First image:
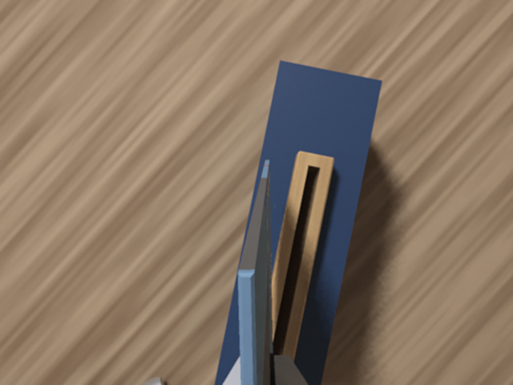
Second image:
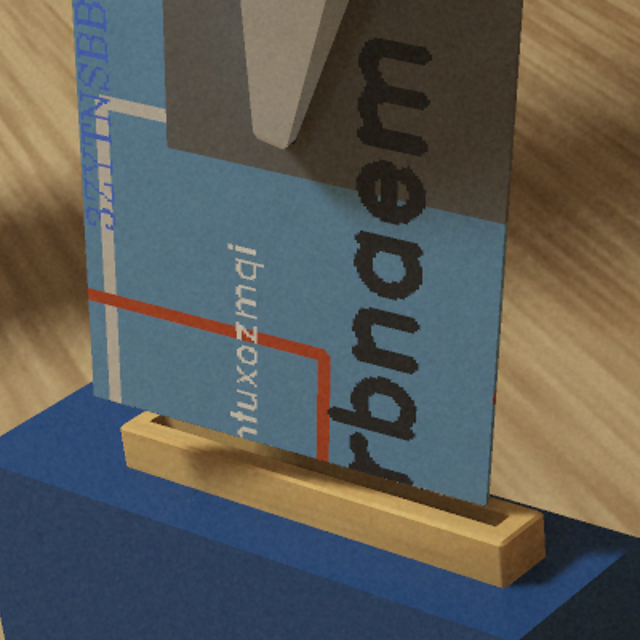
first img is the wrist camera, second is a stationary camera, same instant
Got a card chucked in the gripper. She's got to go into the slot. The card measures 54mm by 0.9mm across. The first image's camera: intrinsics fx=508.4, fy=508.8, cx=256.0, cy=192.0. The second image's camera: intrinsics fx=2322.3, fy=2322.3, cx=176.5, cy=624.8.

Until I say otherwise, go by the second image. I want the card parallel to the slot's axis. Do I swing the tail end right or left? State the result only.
Left

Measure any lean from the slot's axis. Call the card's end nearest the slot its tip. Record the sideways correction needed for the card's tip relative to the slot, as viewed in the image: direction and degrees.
Right, 6.1°

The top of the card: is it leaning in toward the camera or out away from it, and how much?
In toward the camera, 5.4 degrees

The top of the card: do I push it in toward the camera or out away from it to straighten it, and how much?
Out away from the camera, 5.4 degrees

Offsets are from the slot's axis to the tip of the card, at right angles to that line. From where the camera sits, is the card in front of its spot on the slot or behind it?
in front

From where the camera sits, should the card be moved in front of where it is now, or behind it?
behind

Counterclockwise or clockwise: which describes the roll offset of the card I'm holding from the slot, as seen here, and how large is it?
Counterclockwise, 12.5°.

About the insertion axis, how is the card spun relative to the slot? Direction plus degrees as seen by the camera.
CCW 12.5°

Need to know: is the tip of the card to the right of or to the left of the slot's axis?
Left

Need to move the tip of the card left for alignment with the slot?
No

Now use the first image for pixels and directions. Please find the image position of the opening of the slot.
(291, 281)

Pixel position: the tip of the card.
(269, 278)

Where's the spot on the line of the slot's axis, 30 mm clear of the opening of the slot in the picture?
(300, 310)

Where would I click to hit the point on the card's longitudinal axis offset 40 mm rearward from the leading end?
(267, 358)

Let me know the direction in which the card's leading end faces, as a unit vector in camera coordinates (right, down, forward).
[0.03, -0.13, 0.99]

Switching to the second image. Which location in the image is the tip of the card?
(284, 448)

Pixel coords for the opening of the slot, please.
(319, 466)

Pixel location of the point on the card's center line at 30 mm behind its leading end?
(284, 229)

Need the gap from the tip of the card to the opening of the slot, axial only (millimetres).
5.0 mm

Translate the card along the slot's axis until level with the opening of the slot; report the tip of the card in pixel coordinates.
(288, 483)

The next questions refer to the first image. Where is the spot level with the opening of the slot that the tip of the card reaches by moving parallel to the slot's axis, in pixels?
(269, 274)

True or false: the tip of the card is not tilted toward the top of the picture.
False

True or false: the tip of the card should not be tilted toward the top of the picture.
True

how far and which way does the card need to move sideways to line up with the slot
5.2 mm right
